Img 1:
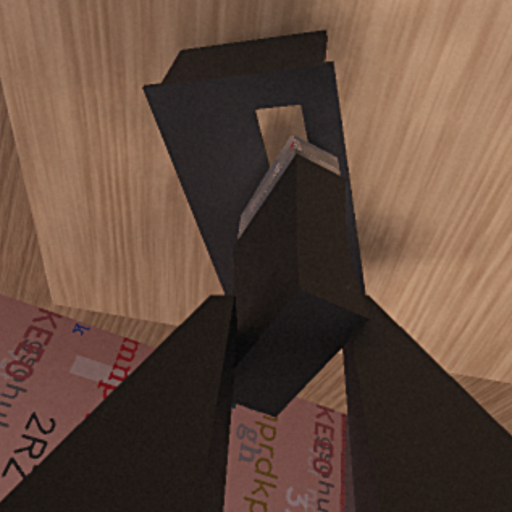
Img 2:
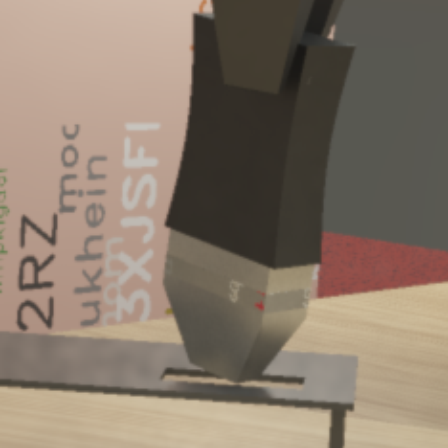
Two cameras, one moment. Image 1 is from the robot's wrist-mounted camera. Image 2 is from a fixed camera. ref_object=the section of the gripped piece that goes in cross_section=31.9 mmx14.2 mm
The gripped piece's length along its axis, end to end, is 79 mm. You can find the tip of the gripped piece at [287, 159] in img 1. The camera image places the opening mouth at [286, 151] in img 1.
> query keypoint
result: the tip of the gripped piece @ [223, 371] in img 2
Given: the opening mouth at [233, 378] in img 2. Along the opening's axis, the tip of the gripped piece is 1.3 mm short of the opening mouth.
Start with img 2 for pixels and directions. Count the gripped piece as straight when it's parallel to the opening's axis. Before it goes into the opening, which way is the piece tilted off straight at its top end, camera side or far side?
Camera side
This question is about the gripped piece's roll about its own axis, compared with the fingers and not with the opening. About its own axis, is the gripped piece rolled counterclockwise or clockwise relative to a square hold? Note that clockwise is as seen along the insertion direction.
clockwise
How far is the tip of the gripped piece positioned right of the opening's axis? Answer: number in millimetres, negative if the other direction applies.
-2.3
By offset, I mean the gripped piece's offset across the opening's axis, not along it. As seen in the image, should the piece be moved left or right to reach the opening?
Right
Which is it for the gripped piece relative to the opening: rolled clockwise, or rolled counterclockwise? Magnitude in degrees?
clockwise, 40.4 degrees
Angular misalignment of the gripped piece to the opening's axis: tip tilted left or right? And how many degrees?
left, 4.8 degrees
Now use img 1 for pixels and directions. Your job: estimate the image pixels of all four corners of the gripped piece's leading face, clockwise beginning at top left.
[290, 136], [308, 146], [284, 181], [267, 172]
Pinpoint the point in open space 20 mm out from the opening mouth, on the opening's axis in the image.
[280, 190]
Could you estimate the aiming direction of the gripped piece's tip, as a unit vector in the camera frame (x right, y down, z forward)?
[0.00, -0.56, 0.83]
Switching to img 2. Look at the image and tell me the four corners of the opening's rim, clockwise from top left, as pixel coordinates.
[166, 367], [305, 377], [302, 389], [159, 379]
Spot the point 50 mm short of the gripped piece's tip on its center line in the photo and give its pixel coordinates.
[254, 157]
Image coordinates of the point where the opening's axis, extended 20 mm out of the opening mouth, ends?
[238, 291]
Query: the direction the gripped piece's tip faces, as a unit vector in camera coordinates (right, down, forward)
[-0.15, 0.95, 0.26]
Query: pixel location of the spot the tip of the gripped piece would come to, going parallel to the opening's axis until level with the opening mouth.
[222, 377]
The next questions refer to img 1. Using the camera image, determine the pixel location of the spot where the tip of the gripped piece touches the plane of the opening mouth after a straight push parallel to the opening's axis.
[287, 156]
